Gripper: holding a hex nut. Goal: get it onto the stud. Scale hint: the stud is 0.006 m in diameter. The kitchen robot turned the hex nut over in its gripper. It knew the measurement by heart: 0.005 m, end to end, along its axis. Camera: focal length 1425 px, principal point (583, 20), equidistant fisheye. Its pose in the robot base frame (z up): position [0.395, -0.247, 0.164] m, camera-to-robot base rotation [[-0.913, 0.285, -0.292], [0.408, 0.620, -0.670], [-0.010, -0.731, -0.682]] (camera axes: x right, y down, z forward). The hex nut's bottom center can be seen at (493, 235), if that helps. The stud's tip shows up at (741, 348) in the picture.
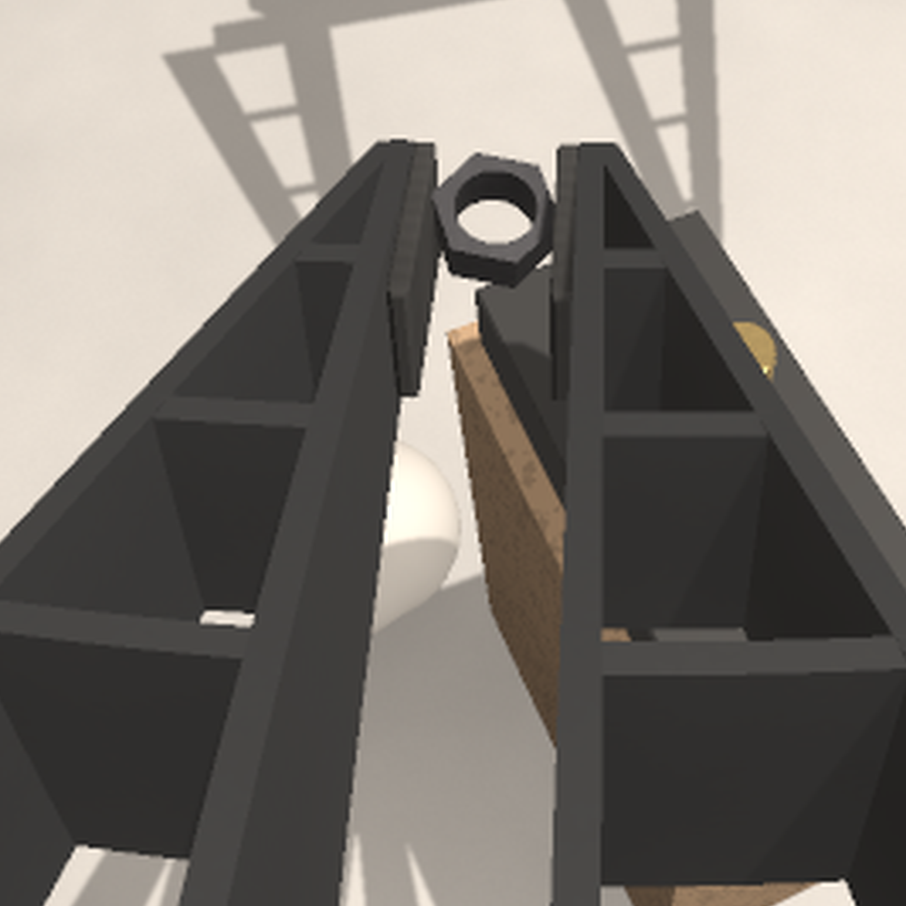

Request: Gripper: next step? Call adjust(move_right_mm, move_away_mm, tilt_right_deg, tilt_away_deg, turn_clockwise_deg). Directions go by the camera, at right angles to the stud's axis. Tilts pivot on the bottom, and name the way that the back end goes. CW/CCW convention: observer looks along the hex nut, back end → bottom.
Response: adjust(21.0, -10.8, -6, 10, 0)
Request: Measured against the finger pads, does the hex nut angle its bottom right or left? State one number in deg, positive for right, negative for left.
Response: -6
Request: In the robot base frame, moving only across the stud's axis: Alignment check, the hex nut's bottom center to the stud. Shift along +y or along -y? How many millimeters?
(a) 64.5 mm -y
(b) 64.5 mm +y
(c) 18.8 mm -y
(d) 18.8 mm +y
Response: d
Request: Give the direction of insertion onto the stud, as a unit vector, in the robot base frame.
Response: [0.00, 0.00, -1.00]
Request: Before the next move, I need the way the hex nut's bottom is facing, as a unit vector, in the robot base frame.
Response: [0.03, -0.20, -0.98]
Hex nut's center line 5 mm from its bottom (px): (495, 207)
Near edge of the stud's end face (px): (742, 378)
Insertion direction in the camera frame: [0.01, 0.73, 0.68]
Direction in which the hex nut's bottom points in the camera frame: [-0.10, 0.60, 0.79]
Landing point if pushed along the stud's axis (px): (494, 243)
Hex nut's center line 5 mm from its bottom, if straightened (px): (489, 198)
